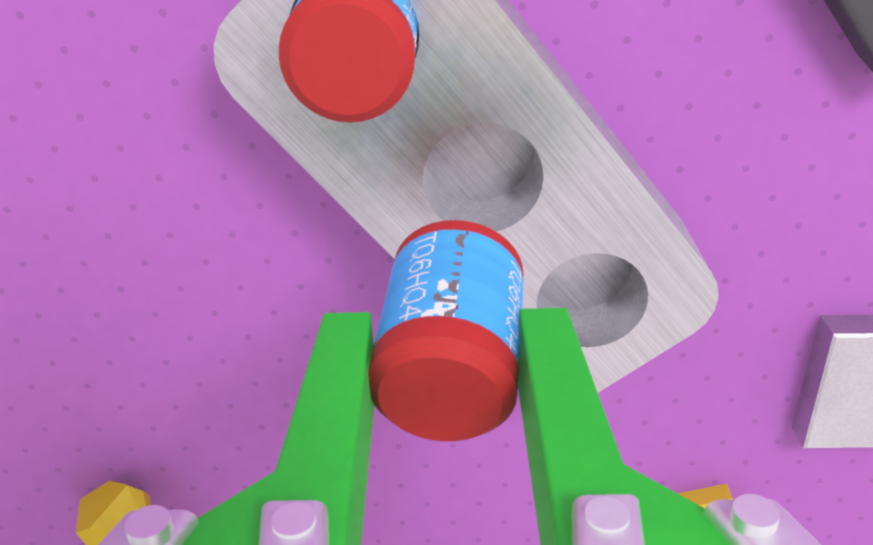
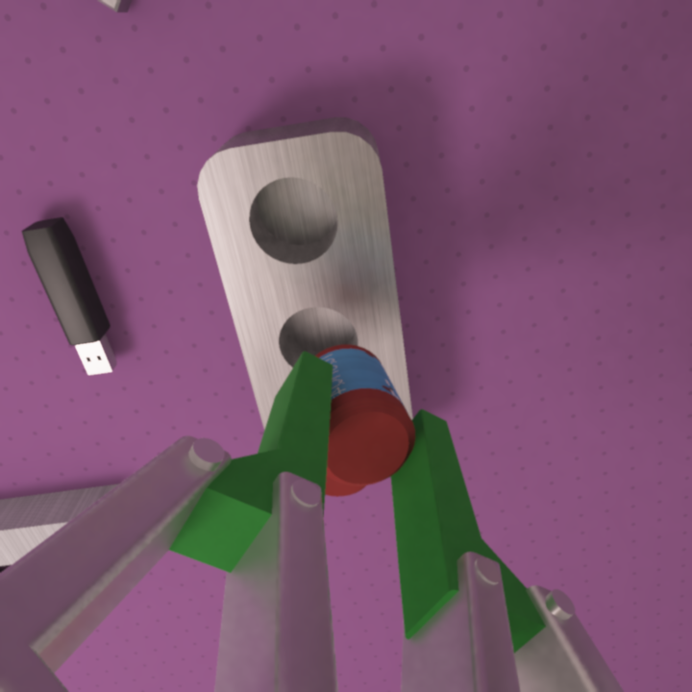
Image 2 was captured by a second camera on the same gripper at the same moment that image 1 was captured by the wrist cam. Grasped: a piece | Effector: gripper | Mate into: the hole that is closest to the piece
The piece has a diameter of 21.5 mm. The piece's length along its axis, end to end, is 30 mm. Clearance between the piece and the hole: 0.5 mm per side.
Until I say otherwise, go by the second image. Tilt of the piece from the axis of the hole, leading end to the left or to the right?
Left
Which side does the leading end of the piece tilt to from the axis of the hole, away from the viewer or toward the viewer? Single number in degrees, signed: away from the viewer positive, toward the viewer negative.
6
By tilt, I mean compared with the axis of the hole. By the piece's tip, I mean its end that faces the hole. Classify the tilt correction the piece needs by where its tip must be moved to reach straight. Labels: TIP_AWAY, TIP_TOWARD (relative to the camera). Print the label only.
TIP_TOWARD
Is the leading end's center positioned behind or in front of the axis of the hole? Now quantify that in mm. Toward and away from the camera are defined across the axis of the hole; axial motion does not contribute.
In front, 2.4 mm
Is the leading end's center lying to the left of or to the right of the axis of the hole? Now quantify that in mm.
Right, 6.8 mm
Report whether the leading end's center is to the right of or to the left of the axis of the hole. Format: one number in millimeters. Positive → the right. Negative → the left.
6.8
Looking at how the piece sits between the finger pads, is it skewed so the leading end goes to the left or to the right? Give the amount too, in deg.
Left, 7°
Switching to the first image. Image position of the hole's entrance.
[482, 179]
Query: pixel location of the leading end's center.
[459, 264]
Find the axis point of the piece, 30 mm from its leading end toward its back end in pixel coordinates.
[439, 400]
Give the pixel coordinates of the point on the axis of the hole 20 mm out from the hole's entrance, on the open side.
[489, 228]
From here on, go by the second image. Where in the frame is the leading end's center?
[341, 380]
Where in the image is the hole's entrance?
[318, 343]
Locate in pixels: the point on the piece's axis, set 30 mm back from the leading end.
[366, 448]
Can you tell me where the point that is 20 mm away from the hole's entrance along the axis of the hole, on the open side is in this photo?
[314, 381]
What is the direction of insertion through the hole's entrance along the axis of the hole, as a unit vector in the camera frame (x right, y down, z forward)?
[0.00, -0.50, 0.87]
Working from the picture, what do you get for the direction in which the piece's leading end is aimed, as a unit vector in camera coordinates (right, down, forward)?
[-0.18, -0.42, 0.89]
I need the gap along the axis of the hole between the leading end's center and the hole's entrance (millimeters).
22.8 mm
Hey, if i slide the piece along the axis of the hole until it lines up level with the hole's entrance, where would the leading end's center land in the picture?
[342, 337]
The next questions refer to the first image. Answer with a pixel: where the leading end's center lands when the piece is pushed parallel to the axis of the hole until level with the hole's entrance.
[456, 205]
